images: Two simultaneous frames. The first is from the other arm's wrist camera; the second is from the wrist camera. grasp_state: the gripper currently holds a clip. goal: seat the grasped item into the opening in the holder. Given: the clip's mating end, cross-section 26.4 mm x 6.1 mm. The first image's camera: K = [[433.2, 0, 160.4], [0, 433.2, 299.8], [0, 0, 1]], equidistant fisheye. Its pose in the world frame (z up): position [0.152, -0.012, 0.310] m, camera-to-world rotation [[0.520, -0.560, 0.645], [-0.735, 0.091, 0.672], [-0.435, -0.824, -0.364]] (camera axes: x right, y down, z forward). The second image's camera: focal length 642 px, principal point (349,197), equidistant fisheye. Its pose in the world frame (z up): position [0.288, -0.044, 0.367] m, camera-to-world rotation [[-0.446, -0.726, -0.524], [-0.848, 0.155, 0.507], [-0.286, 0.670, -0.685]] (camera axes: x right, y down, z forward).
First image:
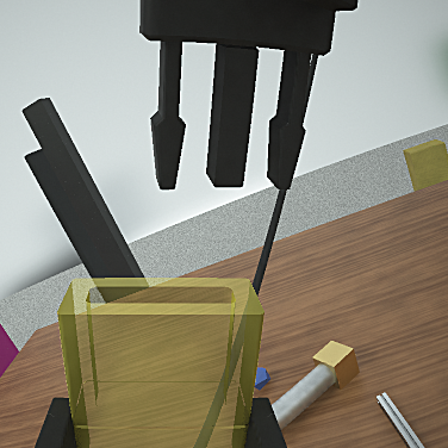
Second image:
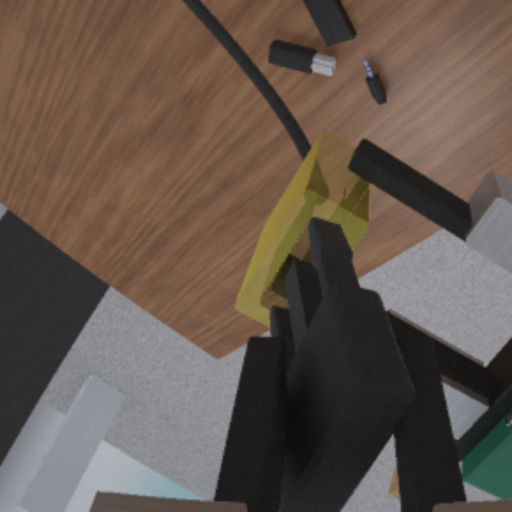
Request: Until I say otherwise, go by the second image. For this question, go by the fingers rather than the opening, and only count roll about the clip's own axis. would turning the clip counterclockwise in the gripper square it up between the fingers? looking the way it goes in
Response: yes
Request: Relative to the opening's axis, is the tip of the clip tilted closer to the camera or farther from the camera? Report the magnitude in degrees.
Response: 2.4° closer
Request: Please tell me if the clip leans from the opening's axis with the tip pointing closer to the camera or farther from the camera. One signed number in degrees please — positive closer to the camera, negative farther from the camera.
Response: 2.4
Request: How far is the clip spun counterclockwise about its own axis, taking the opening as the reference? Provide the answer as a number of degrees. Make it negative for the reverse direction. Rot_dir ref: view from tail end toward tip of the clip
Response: 8.1
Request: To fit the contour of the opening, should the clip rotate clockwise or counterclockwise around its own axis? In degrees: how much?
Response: 8.1° clockwise
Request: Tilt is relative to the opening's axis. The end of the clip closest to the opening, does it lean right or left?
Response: It leans left.
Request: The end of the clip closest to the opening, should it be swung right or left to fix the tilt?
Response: It should be swung right.
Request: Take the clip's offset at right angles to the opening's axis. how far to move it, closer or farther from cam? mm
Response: farther, 11.4 mm
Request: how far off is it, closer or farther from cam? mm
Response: closer, 11.4 mm
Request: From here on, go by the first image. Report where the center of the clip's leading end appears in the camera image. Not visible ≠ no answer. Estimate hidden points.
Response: (223,182)
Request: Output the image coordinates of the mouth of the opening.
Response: (160,294)
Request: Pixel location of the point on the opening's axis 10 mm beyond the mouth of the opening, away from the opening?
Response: (160,244)
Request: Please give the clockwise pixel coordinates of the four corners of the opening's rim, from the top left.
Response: (90,286), (231,286), (237,303), (84,303)
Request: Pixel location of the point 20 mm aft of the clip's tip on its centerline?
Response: (234,71)
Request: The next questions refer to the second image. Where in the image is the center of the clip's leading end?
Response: (303,271)
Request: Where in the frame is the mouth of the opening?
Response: (298,268)
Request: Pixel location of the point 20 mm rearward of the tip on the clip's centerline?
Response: (316,338)
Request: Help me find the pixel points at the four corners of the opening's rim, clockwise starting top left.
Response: (314,213), (343,230), (284,318), (257,303)
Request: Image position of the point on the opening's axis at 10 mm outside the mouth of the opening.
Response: (293,290)
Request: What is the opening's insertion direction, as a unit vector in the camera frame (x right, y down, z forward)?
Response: [0.04, -0.38, 0.92]
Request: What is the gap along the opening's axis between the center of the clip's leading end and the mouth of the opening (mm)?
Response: 21.0
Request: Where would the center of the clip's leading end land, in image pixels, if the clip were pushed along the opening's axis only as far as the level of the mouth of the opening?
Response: (313,225)
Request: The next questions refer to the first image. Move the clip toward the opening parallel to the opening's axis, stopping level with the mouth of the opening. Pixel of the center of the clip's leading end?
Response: (218,289)
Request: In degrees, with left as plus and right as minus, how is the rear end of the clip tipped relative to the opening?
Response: -2.8°
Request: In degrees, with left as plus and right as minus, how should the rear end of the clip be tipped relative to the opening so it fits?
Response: +2.8°
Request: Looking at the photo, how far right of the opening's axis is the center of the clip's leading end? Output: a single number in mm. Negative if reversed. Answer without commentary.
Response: 11.0
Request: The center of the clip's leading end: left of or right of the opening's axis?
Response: right
